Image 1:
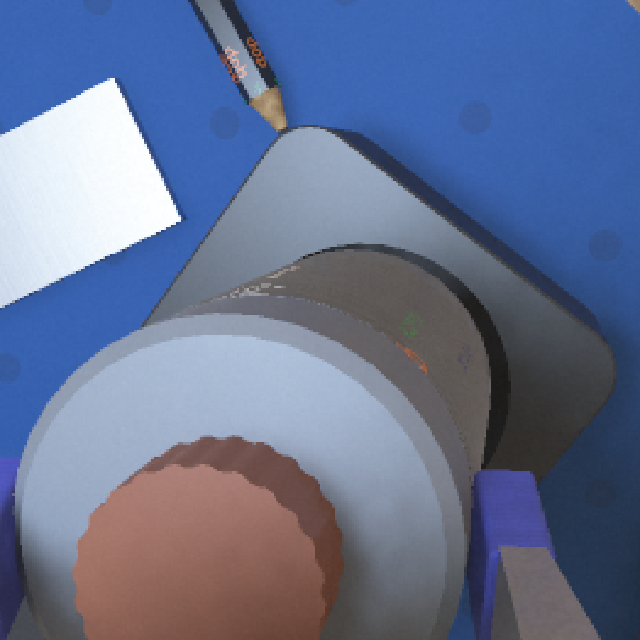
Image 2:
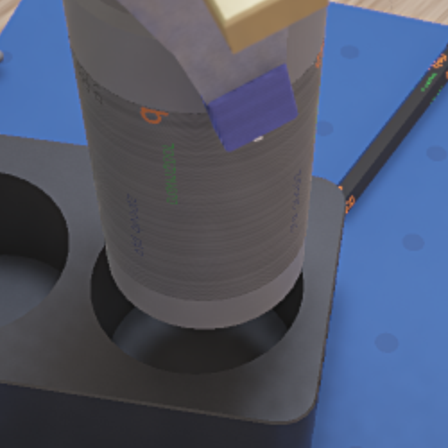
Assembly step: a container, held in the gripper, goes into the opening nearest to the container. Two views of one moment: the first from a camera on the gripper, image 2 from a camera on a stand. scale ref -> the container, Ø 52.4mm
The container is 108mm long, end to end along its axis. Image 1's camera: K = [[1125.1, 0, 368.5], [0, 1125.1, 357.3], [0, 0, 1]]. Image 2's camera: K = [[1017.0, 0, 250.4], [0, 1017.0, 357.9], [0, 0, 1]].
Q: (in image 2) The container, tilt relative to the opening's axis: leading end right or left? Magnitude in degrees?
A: 0 deg
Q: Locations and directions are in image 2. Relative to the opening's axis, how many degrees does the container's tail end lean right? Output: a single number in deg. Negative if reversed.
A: 0
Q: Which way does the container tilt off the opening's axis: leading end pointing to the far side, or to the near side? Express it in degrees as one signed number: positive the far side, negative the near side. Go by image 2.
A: 0
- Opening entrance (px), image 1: [364, 388]
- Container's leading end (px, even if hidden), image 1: [355, 383]
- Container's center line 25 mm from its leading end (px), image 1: [334, 411]
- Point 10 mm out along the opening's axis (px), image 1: [357, 398]
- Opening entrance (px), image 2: [197, 282]
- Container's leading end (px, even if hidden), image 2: [206, 251]
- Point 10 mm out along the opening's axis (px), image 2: [196, 260]
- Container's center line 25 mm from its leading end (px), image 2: [203, 189]
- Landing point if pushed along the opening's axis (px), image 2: [207, 277]
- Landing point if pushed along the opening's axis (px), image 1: [364, 372]
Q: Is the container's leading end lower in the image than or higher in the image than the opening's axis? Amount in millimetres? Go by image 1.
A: 3 mm higher
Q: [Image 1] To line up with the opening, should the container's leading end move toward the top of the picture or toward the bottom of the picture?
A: Down
